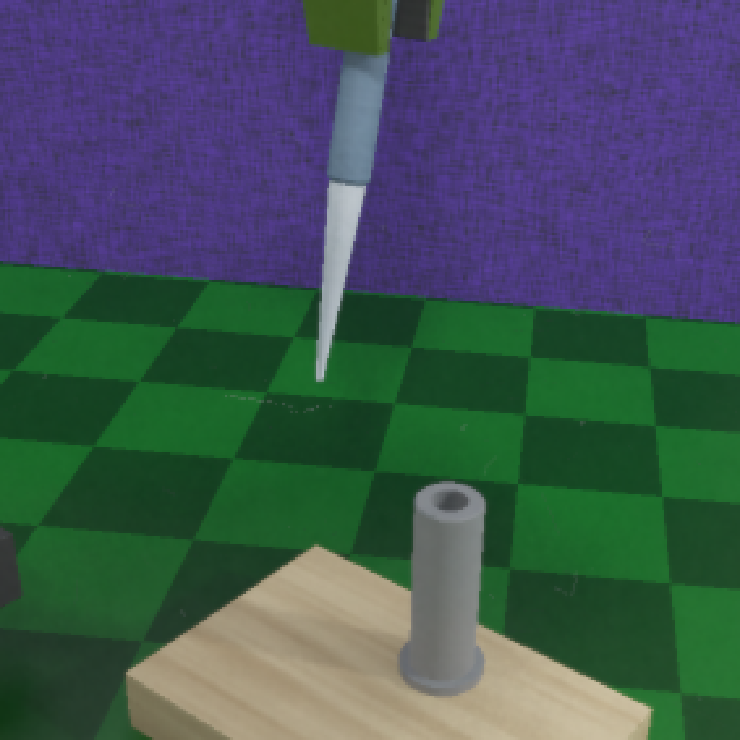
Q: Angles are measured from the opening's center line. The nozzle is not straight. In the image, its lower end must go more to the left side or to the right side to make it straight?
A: right
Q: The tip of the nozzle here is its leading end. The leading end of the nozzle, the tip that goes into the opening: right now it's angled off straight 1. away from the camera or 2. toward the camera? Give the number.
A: 2
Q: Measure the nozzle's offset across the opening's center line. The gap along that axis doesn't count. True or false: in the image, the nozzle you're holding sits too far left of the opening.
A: True
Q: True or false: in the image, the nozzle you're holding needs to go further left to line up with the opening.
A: False
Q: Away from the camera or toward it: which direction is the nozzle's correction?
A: Toward the camera.
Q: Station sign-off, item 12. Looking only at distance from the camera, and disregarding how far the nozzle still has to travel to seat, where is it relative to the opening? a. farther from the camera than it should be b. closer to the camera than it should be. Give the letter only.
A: a
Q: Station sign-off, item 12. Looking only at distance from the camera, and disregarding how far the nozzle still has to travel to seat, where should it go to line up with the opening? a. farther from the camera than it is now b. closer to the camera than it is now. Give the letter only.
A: b
